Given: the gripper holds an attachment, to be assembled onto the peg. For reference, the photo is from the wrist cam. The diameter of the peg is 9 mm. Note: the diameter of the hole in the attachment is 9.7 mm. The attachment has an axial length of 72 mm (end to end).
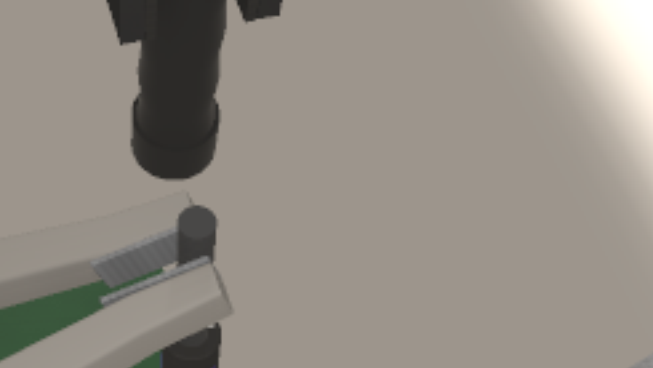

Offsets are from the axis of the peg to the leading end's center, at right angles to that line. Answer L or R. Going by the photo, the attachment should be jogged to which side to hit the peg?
R
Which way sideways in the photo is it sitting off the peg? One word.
left
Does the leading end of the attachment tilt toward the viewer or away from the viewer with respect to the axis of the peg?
Away
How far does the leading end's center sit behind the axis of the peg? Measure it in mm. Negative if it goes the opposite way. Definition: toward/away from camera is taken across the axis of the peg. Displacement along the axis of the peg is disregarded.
-2.9
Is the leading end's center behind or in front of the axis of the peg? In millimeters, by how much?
In front, 2.9 mm
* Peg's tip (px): (197, 221)
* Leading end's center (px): (173, 144)
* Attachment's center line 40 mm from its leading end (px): (182, 15)
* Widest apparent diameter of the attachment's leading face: 84 px
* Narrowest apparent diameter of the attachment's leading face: 71 px
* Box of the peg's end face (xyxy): [177, 205, 216, 238]
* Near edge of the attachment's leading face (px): (171, 181)
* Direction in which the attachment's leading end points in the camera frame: [-0.03, 0.51, 0.86]
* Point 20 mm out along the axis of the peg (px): (199, 169)
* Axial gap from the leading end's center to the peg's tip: 31.8 mm
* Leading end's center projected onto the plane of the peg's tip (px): (172, 232)
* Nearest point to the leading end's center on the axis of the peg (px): (201, 133)
